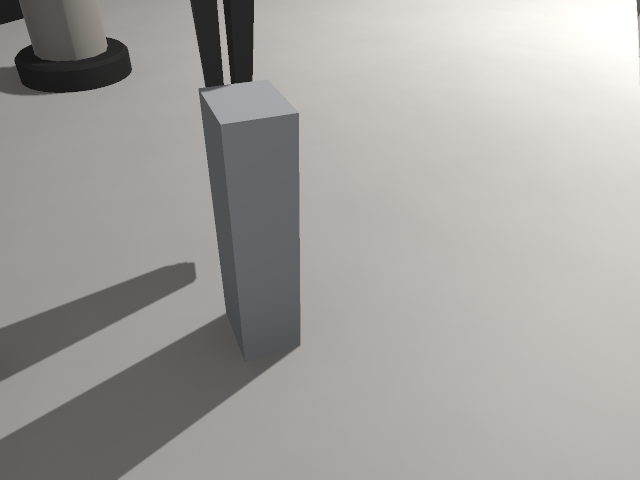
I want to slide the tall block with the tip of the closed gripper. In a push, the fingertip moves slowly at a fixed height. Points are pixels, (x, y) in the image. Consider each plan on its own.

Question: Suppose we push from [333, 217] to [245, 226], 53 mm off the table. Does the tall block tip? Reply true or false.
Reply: true

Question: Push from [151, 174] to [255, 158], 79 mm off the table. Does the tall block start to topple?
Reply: Yes.
